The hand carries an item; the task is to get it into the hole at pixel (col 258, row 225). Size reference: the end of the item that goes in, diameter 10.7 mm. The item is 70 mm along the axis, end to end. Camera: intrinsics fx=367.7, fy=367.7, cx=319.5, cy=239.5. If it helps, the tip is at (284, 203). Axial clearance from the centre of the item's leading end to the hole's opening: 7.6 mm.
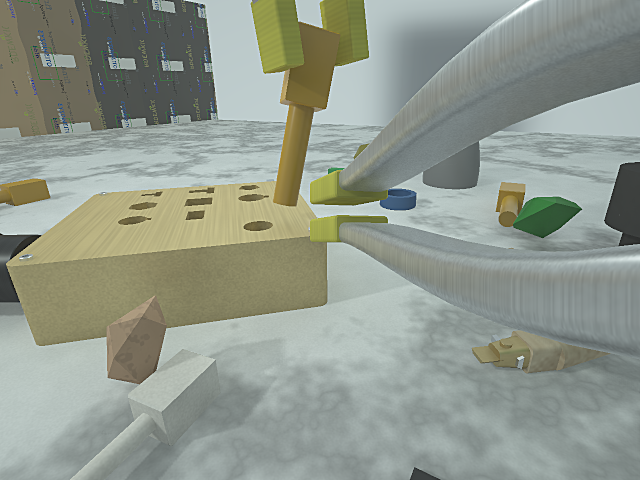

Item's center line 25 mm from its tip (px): (294, 146)
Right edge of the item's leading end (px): (296, 205)
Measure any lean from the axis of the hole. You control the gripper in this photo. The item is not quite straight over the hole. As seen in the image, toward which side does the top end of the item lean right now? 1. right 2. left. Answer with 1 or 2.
1
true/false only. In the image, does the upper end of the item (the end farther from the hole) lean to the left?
false
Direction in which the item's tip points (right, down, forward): [-0.19, 0.96, 0.21]
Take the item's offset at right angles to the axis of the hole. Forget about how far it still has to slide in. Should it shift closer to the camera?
Yes
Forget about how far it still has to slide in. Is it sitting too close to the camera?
No
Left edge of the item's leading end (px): (272, 201)
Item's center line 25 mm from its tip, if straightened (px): (281, 146)
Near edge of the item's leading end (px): (285, 205)
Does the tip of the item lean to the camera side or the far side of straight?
It leans to the camera side, by 8°.
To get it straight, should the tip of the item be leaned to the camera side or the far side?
Lean it 8° to the far side.
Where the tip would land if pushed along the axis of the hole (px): (285, 220)
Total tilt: 15 deg
